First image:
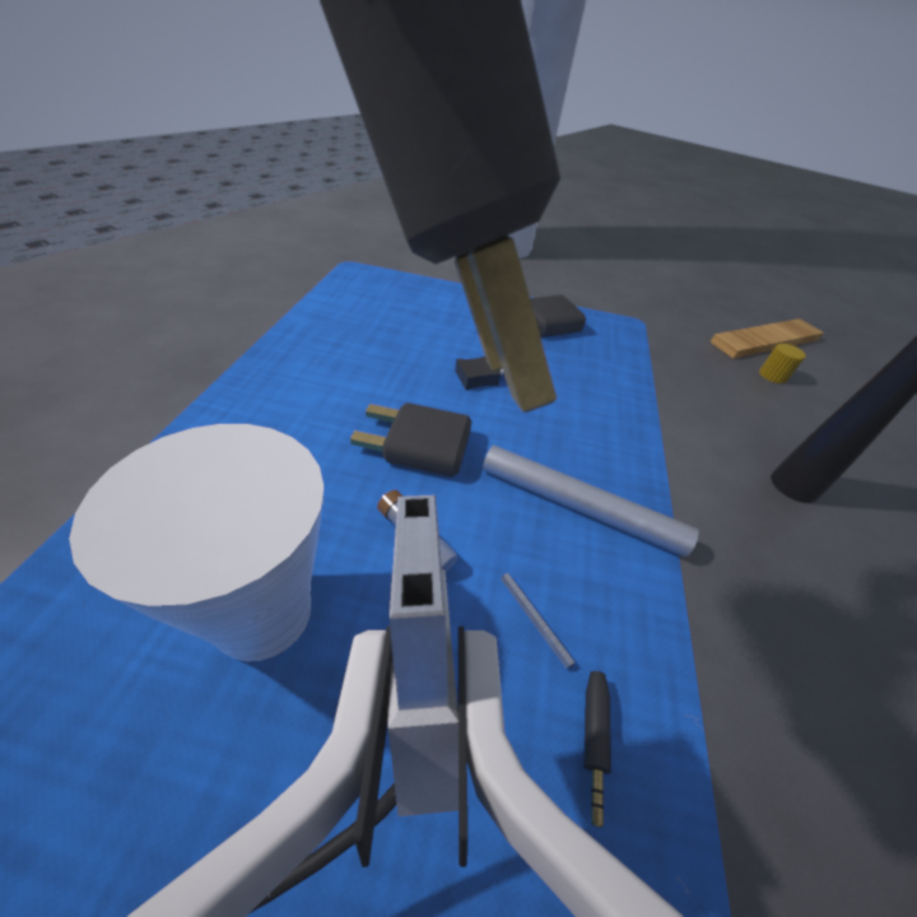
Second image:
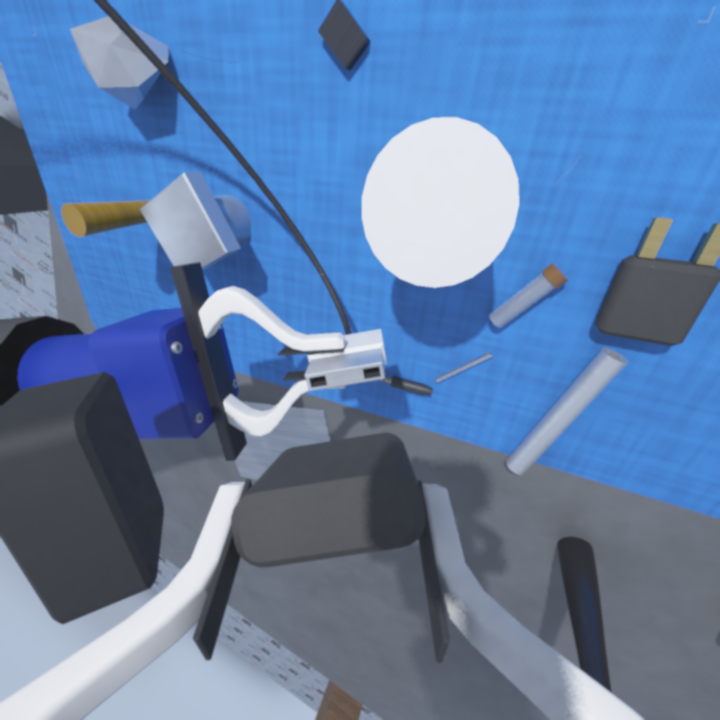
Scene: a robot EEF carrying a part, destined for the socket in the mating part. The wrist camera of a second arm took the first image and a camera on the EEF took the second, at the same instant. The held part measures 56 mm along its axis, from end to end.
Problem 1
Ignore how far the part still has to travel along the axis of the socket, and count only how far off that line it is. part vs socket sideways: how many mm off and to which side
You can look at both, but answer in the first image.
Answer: 14.7 mm, right
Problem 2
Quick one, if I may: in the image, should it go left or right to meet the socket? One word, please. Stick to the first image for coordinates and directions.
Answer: left
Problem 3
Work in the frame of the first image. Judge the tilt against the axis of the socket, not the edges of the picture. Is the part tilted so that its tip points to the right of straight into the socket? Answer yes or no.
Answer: yes
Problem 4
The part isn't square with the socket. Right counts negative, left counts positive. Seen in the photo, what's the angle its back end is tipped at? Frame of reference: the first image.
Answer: 19°
